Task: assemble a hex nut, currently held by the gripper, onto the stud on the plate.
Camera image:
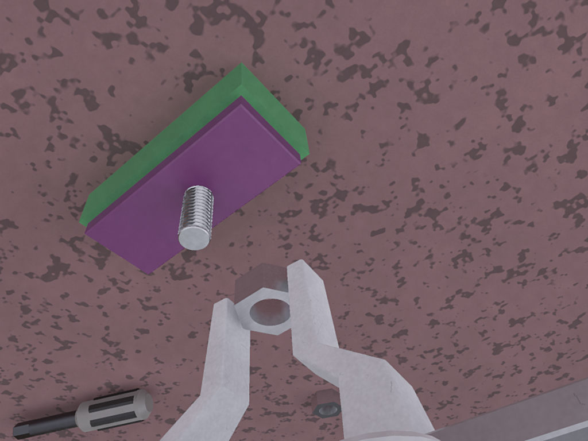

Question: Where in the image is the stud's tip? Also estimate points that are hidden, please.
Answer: [194, 239]
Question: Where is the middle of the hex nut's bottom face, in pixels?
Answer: [270, 286]
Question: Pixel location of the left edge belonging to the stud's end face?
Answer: [177, 238]
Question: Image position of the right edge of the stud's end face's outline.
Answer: [210, 239]
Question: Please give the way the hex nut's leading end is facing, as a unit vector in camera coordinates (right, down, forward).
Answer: [-0.06, -0.65, 0.76]
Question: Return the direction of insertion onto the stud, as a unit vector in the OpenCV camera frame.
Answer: [-0.08, -0.64, 0.76]
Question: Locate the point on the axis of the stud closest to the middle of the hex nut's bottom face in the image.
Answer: [186, 305]
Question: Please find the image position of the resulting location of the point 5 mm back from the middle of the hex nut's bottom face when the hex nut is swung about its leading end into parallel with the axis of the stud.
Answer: [270, 301]
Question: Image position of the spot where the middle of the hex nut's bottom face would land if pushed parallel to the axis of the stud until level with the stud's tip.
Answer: [266, 221]
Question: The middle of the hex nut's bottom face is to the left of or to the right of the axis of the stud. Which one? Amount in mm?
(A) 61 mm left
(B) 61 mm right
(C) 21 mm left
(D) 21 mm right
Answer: D
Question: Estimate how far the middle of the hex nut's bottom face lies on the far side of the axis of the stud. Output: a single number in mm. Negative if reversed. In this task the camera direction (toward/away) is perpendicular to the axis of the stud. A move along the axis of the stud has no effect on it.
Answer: -8
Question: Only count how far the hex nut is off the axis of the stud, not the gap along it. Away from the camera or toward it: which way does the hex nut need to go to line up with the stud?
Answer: away
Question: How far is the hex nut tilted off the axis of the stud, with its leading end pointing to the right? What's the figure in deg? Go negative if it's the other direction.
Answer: 1
